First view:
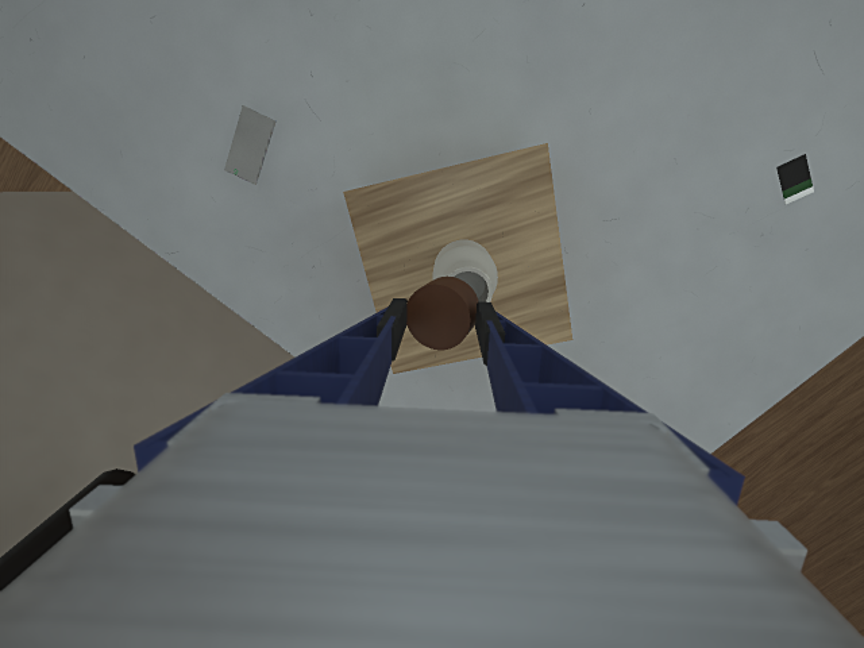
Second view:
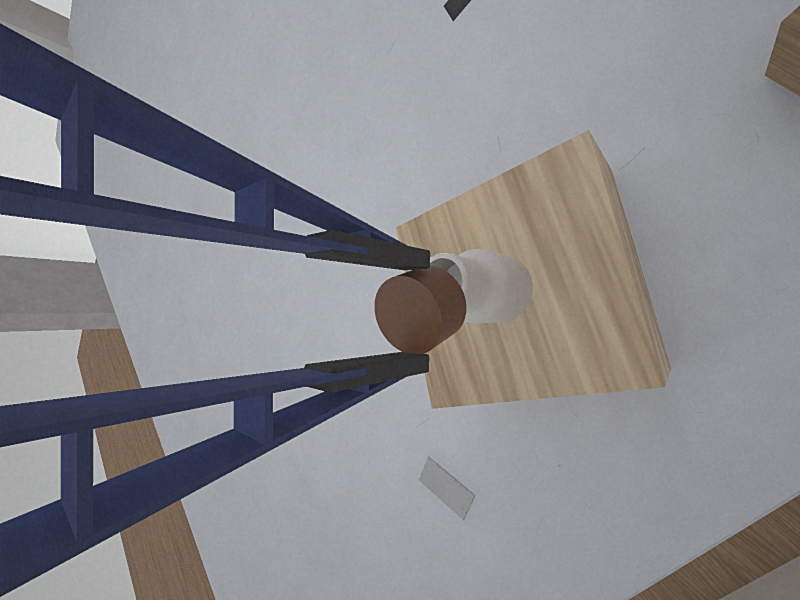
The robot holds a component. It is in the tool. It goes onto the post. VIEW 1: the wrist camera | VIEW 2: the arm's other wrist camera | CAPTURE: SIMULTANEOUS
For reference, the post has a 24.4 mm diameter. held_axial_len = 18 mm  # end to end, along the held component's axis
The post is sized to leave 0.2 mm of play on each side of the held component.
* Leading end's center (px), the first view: (449, 307)
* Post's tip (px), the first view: (467, 291)
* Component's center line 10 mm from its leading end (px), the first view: (442, 313)
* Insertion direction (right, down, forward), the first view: [0.04, -0.31, 0.95]
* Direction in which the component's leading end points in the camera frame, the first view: [0.33, -0.29, 0.90]
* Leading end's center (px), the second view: (432, 302)
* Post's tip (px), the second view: (441, 282)
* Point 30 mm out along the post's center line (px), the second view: (394, 276)
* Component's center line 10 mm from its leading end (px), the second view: (418, 310)
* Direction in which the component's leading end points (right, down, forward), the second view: [0.60, -0.29, 0.75]
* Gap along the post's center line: 12.6 mm
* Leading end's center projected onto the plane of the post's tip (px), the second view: (450, 303)
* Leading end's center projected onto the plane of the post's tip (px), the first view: (449, 300)

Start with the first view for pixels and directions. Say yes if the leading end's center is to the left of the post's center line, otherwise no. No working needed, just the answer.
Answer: Yes

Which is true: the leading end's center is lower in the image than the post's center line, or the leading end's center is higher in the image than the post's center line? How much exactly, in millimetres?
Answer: 4.1 mm lower

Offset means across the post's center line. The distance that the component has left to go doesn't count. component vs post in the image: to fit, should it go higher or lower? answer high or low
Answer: high

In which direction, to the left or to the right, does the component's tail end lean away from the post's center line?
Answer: Left

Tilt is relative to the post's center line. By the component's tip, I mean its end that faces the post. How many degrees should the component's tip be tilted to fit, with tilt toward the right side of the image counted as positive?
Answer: -17.0°

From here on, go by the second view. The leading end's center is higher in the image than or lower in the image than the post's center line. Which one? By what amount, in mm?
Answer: 8.3 mm lower

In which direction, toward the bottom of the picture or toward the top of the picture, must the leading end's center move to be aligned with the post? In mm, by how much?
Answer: 8.3 mm up
